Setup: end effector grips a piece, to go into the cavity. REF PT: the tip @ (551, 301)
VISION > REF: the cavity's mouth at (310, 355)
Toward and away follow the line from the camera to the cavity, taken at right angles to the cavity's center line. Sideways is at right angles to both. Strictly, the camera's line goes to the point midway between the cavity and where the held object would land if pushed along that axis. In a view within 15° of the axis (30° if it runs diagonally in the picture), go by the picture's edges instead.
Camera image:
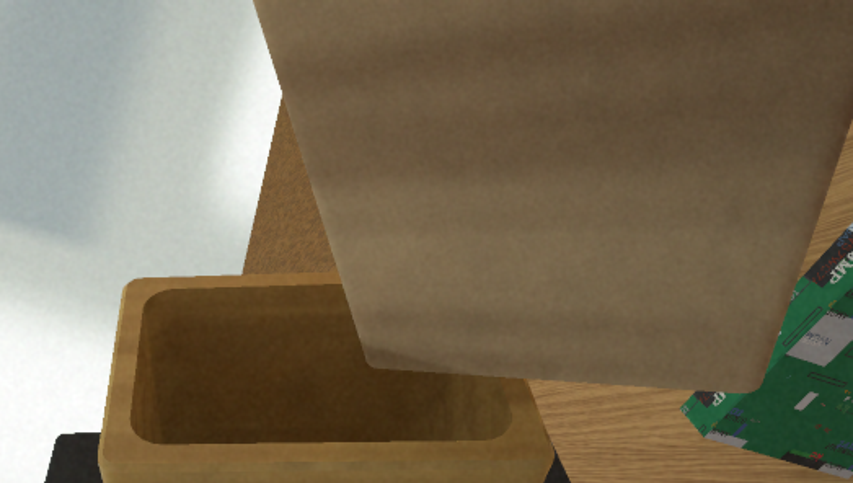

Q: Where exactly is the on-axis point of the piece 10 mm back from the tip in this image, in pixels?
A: (549, 181)

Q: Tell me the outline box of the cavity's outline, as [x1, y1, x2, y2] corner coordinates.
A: [126, 280, 521, 445]

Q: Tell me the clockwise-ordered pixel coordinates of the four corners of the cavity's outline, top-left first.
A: (145, 289), (465, 280), (521, 440), (126, 445)

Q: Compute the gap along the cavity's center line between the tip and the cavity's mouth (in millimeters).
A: 3.8 mm

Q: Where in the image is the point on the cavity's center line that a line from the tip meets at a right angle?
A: (313, 313)

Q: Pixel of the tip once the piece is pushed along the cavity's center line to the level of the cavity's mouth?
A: (535, 344)

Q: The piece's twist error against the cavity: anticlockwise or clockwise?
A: The twist error is clockwise.

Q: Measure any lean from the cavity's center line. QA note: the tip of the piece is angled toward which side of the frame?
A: Right

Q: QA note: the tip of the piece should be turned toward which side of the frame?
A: Left

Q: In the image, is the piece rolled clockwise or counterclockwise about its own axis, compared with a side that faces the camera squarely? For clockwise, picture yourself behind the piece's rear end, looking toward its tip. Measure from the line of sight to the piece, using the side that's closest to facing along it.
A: clockwise

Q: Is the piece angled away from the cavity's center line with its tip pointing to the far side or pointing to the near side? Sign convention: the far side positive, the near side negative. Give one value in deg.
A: 11
